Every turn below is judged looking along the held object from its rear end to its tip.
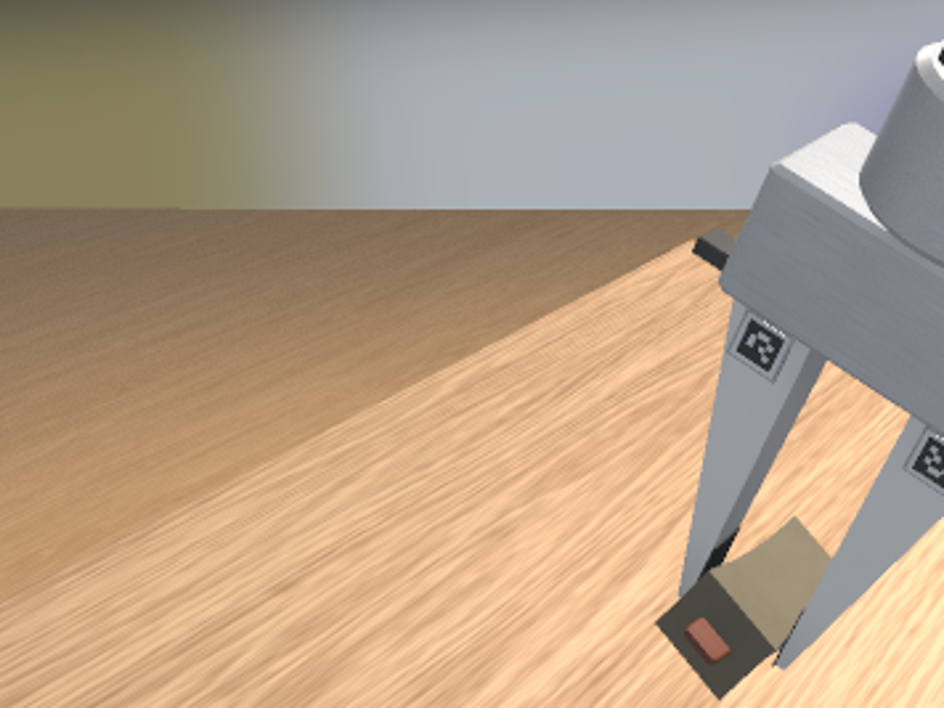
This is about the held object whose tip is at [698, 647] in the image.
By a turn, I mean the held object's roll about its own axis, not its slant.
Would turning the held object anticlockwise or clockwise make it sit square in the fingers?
clockwise
